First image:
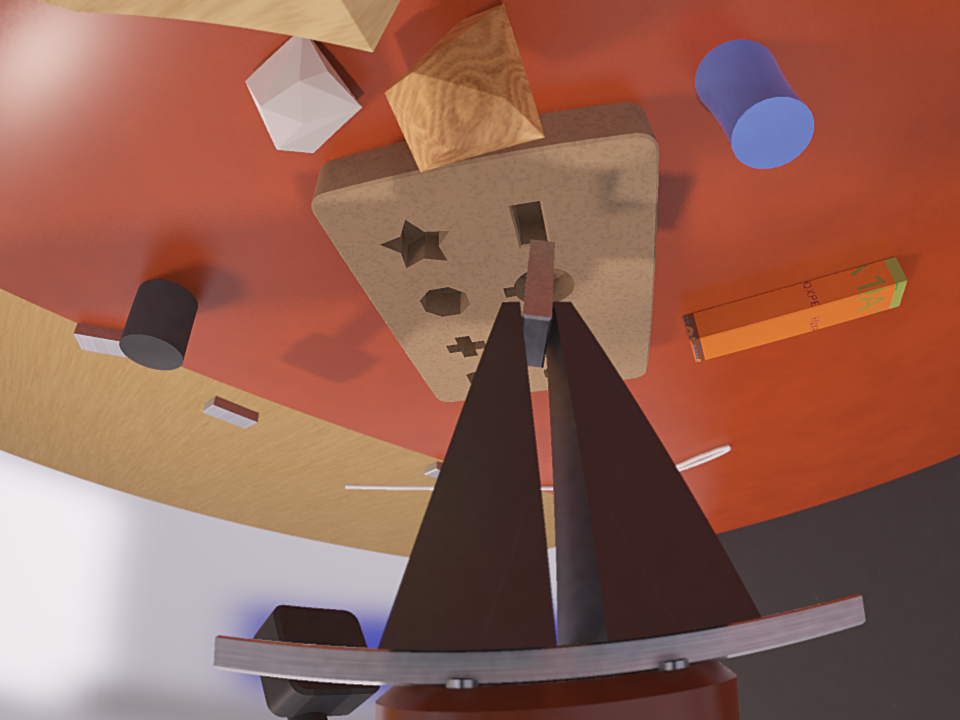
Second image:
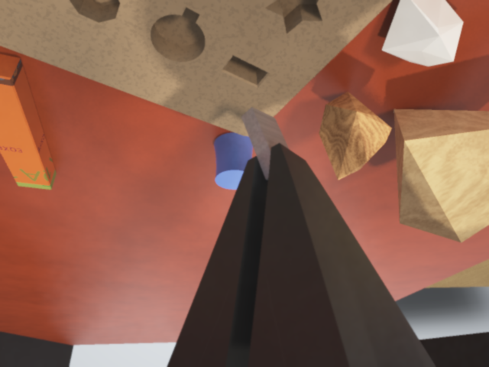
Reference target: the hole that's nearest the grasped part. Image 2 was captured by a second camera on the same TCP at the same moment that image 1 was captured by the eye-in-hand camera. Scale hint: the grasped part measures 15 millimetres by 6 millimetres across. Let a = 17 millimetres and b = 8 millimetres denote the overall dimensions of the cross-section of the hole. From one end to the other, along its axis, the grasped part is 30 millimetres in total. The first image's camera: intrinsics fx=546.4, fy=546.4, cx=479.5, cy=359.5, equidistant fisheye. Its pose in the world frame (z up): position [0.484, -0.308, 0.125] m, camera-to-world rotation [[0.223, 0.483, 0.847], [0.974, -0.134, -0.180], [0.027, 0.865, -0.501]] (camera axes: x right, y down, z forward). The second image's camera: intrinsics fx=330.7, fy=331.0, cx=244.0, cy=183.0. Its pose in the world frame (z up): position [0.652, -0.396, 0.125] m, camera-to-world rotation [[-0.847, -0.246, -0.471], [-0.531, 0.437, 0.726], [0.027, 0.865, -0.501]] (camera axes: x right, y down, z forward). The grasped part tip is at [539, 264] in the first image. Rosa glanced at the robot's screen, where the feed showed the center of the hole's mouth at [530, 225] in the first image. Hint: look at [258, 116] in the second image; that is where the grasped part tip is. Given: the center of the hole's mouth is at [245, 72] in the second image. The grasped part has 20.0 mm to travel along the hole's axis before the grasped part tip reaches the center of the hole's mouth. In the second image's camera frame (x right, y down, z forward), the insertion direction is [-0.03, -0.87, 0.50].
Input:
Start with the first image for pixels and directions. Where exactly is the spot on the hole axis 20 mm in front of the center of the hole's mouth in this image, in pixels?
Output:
[536, 279]
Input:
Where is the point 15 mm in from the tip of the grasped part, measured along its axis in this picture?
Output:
[536, 300]
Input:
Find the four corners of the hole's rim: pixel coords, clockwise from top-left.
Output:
[511, 207], [540, 202], [548, 242], [521, 246]
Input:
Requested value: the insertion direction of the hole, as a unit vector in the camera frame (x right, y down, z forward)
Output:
[-0.03, -0.87, 0.50]
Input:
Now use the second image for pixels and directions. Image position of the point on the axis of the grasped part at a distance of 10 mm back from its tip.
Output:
[266, 136]
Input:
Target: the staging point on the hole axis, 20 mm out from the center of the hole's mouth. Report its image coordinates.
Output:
[247, 108]
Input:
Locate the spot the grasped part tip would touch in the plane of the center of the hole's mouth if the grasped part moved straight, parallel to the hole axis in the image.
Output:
[255, 80]
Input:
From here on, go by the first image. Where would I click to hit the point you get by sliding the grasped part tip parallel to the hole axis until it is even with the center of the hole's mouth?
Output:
[533, 209]
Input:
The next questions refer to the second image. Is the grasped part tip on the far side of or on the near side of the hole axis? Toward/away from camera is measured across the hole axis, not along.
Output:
Far side
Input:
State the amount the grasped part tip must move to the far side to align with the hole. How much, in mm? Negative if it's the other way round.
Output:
-5.0
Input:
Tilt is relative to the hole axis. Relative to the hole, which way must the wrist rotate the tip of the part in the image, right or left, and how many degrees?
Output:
Right, 16 degrees
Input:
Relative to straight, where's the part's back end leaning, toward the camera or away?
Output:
It's leaning away from the camera.
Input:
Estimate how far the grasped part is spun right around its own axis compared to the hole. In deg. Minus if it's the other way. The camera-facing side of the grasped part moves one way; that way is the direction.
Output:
+14
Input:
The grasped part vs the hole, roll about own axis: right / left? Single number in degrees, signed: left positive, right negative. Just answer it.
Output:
-14
